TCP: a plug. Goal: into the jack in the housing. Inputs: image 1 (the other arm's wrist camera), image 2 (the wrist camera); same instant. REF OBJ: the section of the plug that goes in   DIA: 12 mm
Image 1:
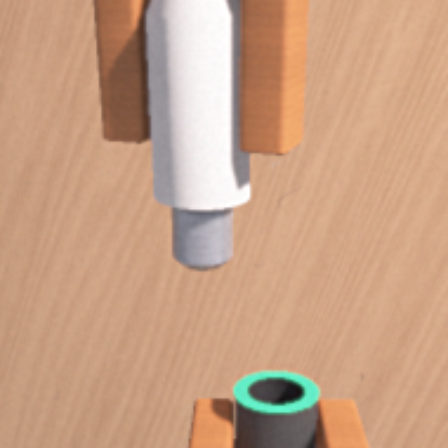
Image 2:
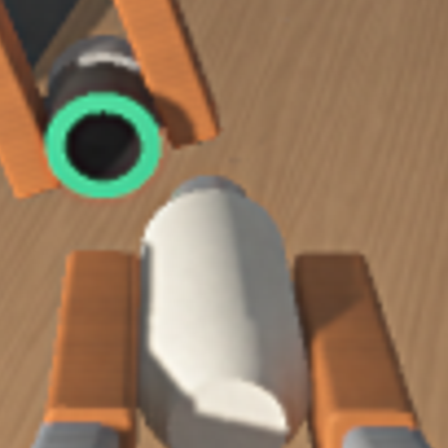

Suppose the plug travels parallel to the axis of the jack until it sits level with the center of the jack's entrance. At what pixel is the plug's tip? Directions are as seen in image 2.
(198, 128)
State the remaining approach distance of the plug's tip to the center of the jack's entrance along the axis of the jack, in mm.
28.0 mm
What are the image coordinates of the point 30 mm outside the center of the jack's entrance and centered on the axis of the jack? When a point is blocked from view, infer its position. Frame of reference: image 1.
(279, 256)
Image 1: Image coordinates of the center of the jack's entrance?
(276, 390)
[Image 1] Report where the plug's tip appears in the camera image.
(202, 262)
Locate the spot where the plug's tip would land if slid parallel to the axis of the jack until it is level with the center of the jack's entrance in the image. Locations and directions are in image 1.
(205, 385)
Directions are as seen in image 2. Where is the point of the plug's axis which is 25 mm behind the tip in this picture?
(215, 296)
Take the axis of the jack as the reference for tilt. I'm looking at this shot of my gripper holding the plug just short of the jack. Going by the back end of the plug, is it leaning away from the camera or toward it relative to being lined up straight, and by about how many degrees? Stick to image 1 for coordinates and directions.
Toward the camera, 3°
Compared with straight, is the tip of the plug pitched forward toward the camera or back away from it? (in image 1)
The tip is pitched back away from the camera.
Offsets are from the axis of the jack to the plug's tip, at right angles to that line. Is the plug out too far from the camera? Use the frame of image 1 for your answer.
Yes
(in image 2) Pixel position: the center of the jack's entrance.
(103, 146)
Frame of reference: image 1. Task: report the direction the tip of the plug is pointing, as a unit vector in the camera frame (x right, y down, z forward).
[0.00, 0.90, 0.43]
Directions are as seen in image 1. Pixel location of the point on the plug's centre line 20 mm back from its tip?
(201, 164)
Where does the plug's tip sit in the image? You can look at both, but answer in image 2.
(208, 209)
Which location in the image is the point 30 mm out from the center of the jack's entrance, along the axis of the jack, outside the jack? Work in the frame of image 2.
(100, 236)
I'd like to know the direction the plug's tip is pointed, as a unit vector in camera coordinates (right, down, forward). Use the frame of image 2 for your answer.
[0.05, -0.32, 0.95]
